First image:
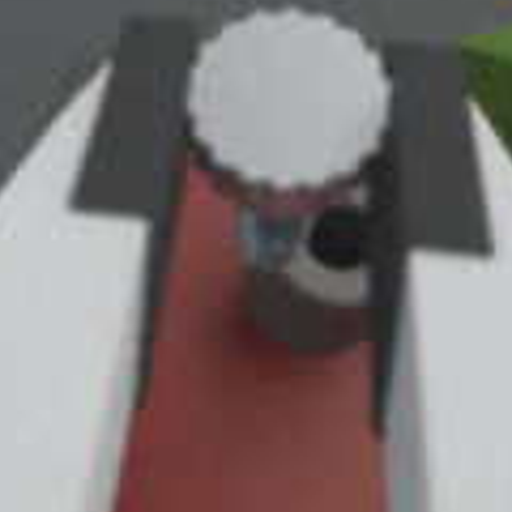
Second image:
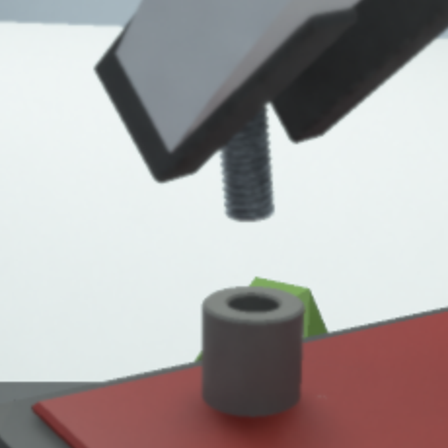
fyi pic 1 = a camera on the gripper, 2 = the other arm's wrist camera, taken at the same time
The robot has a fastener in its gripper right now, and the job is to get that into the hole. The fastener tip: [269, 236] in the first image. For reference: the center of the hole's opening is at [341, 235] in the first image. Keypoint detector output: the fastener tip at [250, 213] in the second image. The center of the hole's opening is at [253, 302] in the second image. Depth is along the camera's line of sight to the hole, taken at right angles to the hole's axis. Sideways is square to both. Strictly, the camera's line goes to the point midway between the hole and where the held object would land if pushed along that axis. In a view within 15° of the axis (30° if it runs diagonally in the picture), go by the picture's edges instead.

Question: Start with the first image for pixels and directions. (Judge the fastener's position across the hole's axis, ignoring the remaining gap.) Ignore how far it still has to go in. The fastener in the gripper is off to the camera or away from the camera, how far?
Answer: To the camera, 11 mm.
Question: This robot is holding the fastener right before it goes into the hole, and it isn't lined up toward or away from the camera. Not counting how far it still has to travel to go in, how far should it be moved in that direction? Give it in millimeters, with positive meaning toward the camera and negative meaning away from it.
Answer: -11 mm
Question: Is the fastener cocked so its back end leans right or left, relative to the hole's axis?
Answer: Left
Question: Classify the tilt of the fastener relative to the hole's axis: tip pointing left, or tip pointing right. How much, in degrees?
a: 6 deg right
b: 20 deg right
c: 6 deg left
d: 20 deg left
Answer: a
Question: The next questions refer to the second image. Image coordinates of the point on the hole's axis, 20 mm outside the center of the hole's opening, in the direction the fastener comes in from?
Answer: [257, 155]
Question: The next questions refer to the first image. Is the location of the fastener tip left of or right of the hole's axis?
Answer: Left
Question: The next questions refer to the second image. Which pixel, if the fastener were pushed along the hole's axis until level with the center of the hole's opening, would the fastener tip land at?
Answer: [247, 337]
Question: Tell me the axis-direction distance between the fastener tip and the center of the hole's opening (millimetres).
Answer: 16 mm
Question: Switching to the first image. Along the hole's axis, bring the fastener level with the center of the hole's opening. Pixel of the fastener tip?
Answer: [239, 307]
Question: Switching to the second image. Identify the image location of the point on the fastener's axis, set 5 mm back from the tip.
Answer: [246, 173]
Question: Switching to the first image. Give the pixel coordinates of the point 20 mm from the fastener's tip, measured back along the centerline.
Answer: [285, 118]
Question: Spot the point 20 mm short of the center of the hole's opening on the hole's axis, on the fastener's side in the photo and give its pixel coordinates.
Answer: [391, 138]
